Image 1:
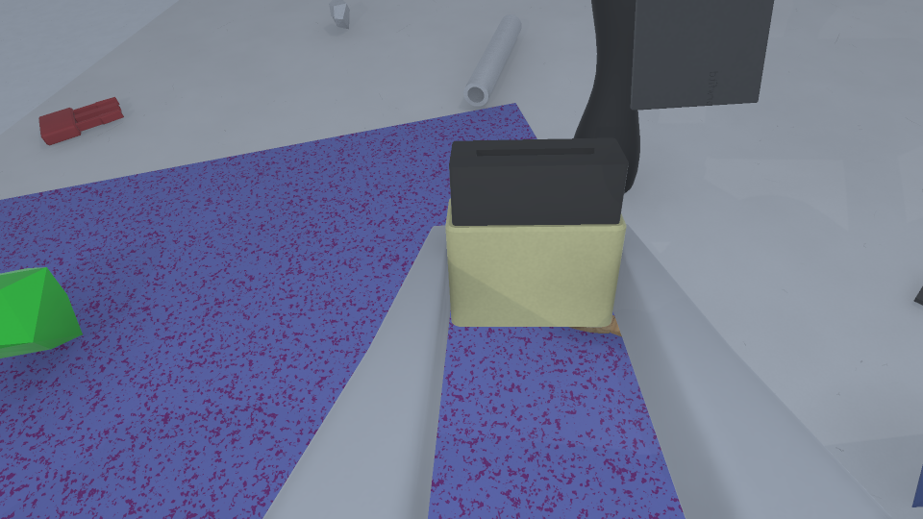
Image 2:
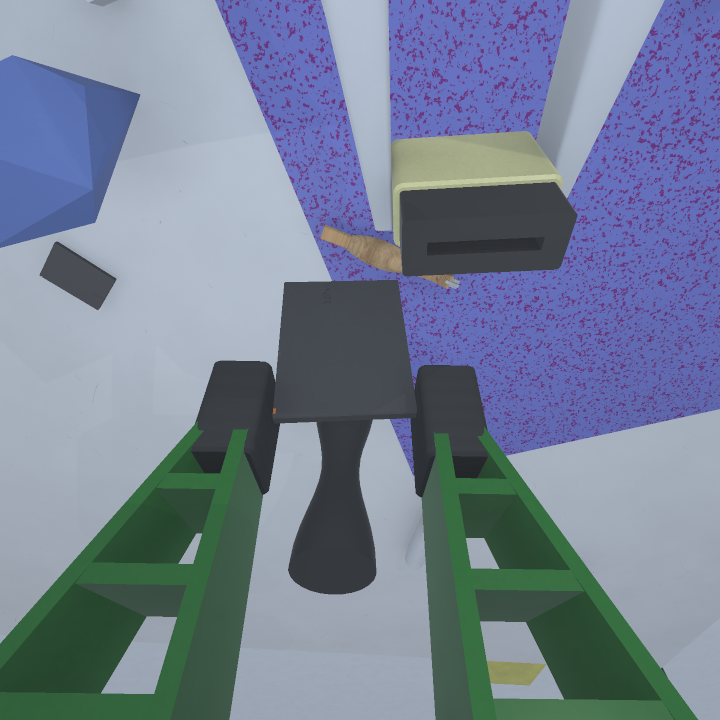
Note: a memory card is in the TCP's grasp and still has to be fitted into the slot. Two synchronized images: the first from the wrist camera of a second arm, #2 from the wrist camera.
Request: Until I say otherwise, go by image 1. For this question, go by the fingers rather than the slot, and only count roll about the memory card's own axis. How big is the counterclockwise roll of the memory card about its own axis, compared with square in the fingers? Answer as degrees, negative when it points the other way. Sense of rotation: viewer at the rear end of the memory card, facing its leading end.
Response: 0
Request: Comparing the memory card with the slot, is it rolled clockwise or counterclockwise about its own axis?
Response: clockwise
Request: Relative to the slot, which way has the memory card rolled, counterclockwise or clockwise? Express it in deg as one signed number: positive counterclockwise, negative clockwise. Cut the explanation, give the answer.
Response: -5
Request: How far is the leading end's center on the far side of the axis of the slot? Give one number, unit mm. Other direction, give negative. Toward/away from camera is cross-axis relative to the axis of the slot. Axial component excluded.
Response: +9.2
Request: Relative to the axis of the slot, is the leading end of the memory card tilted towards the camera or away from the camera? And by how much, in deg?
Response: 6 degrees towards
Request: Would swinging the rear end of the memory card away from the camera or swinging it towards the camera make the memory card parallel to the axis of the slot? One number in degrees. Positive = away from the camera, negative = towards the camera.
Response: -6
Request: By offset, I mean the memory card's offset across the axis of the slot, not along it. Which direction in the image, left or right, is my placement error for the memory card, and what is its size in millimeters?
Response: Right, 30.1 mm
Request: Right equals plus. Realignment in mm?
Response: -30.1 mm
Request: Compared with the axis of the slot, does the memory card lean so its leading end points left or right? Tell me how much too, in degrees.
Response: 5 degrees right
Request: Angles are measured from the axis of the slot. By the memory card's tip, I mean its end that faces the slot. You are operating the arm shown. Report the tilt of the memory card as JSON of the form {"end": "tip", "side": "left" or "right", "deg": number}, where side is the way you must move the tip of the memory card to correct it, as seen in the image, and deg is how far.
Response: {"end": "tip", "side": "left", "deg": 5}
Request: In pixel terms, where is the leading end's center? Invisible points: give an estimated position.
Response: (692, 105)
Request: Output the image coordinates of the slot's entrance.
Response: (535, 151)
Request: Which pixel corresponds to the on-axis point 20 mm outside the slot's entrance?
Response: (540, 53)
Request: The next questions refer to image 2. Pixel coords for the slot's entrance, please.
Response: (484, 246)
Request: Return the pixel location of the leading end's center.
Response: (341, 283)
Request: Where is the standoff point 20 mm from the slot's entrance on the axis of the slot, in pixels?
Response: (504, 305)
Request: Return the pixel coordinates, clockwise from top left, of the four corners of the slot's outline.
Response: (427, 242), (544, 236), (541, 250), (426, 255)
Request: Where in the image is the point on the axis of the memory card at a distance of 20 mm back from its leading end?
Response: (343, 360)
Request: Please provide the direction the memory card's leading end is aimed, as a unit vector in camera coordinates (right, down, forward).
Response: [-0.06, -0.80, 0.60]
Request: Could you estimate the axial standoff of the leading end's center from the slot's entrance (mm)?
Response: 8.5
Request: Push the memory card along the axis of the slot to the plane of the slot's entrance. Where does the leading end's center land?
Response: (343, 260)
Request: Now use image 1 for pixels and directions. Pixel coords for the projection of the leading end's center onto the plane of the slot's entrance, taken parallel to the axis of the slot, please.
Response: (684, 145)
